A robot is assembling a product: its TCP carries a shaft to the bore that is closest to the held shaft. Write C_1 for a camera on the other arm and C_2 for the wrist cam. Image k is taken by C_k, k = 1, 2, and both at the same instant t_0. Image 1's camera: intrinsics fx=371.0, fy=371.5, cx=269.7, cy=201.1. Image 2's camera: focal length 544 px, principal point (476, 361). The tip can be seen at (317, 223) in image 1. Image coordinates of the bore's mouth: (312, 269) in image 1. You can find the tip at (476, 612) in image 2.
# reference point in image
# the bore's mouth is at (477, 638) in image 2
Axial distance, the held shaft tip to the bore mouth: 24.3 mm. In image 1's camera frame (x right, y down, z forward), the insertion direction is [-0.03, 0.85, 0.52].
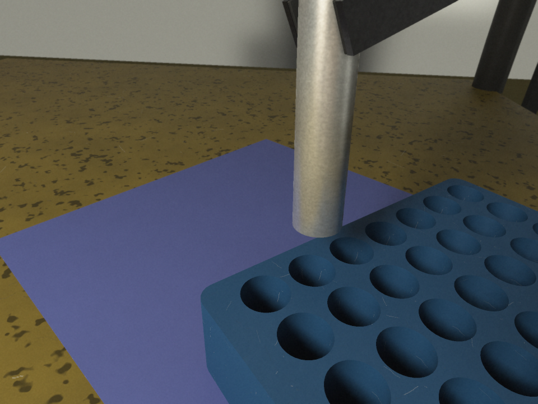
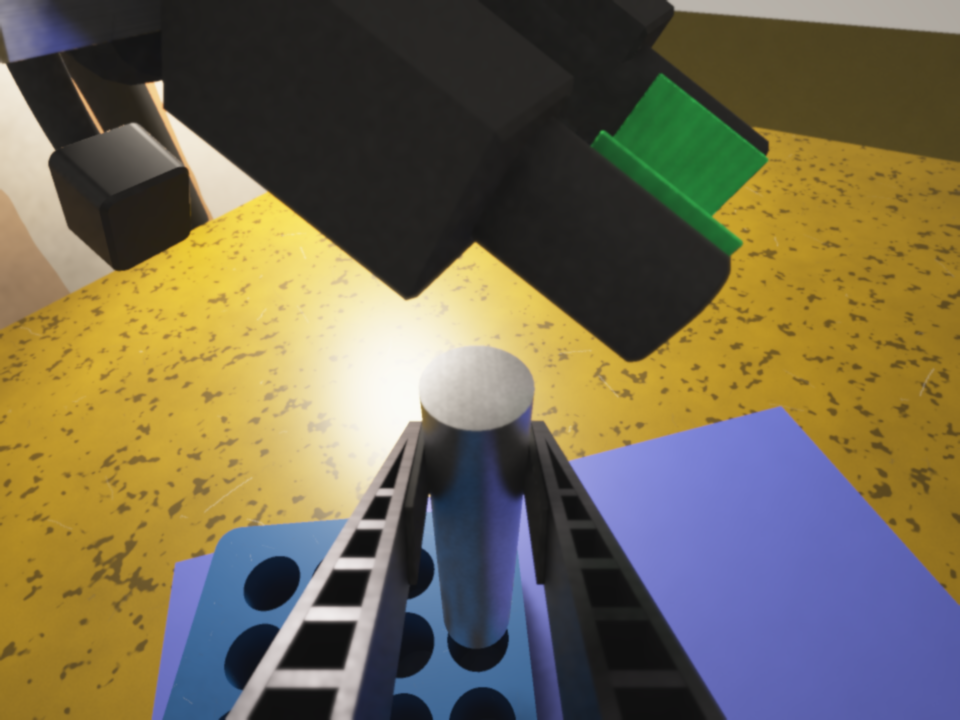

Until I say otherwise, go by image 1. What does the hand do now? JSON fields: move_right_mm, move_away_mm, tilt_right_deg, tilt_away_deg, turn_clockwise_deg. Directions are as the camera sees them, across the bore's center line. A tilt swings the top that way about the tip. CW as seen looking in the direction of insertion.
{"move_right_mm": 0.1, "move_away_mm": -1.4, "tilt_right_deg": 3, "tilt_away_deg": -3, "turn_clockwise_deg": 0}
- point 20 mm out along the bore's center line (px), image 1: (316, 234)
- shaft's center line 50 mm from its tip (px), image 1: (324, 104)
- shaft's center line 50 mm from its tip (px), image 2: (476, 532)
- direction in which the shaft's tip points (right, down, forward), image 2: [0.00, 0.72, 0.70]
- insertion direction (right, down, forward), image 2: [0.06, 0.71, 0.70]
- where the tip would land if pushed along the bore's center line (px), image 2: (481, 640)
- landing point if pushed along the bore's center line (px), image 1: (312, 267)
